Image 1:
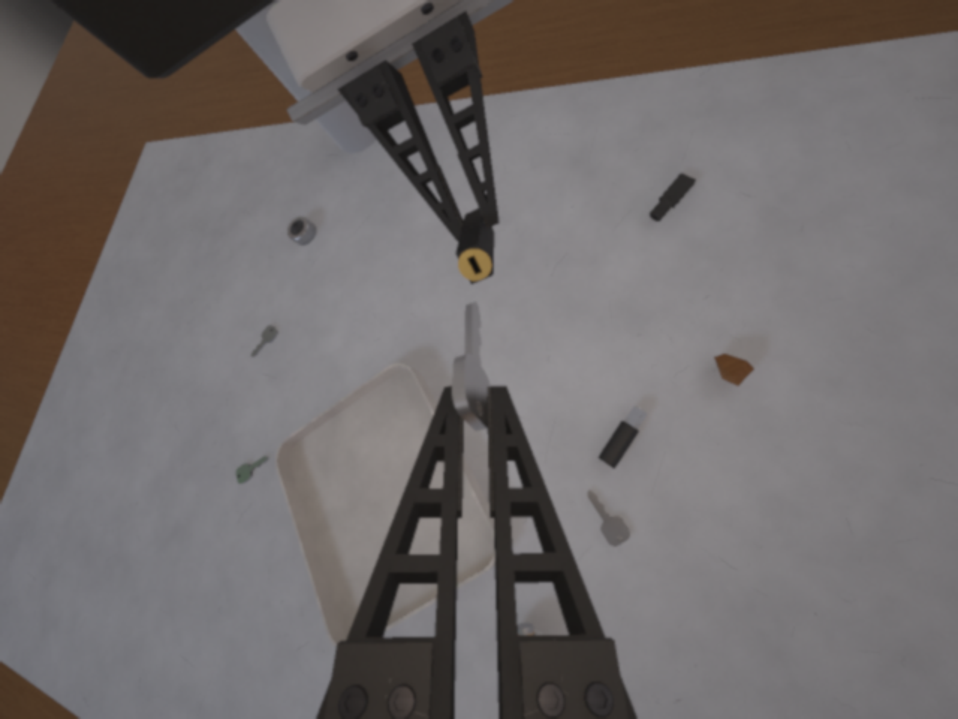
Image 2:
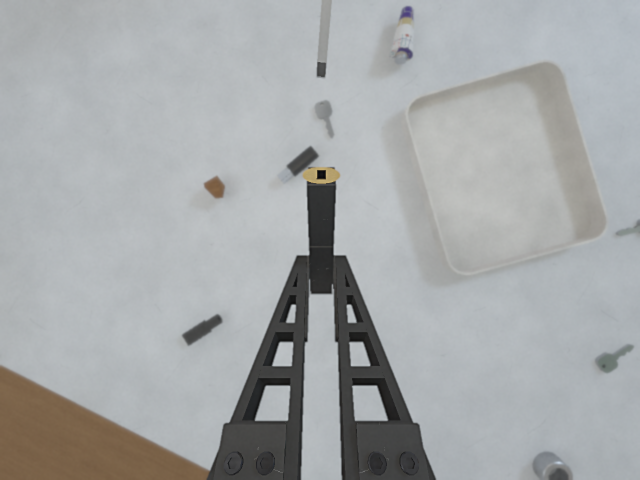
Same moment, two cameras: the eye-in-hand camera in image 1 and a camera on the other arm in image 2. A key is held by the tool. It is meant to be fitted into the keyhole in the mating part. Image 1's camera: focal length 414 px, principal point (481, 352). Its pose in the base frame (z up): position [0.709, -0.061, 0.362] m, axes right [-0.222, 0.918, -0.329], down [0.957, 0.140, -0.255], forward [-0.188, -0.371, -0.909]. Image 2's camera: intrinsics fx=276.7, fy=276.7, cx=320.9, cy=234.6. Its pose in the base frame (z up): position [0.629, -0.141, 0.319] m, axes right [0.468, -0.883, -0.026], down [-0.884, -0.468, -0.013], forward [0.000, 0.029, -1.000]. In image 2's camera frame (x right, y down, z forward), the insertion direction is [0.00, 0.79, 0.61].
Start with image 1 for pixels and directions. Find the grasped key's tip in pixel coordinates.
(473, 304)
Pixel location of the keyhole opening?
(474, 265)
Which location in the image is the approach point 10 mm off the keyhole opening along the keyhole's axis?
(473, 275)
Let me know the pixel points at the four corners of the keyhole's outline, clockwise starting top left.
(466, 258), (474, 255), (482, 272), (475, 275)
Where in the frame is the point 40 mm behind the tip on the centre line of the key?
(473, 409)
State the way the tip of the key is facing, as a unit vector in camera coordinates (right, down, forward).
[-0.01, -0.79, 0.61]
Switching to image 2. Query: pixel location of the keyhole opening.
(321, 174)
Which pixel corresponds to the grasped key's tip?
(320, 77)
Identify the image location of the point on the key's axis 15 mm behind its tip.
(325, 14)
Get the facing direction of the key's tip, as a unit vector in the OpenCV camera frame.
[-0.09, 0.94, 0.34]
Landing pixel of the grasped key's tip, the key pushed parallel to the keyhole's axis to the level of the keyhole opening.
(321, 172)
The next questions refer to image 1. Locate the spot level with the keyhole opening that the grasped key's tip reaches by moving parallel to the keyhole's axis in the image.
(477, 269)
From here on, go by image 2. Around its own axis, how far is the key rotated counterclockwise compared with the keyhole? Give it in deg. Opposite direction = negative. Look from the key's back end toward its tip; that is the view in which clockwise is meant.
-1.0
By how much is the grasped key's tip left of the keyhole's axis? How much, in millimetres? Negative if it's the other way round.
0.1
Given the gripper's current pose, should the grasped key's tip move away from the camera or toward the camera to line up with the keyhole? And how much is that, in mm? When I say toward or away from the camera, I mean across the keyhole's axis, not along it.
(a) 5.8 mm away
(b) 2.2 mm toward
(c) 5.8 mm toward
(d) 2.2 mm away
b
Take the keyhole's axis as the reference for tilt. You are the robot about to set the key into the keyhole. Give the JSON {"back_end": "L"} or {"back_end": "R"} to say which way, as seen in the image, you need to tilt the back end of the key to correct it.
{"back_end": "L"}
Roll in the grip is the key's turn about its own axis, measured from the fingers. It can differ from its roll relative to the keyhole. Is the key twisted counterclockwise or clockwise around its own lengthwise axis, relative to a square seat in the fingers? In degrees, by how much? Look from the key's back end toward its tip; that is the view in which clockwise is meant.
Counterclockwise, 24.7 deg
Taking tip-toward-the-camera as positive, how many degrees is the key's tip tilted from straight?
17.7 degrees
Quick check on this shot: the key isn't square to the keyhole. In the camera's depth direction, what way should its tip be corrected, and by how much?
Away from the camera, 17.7°
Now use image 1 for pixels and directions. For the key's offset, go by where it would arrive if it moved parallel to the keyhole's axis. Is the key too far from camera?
Yes
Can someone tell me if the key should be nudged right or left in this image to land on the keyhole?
It should be nudged left.
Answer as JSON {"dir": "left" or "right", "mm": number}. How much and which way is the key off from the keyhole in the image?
{"dir": "right", "mm": 1.3}
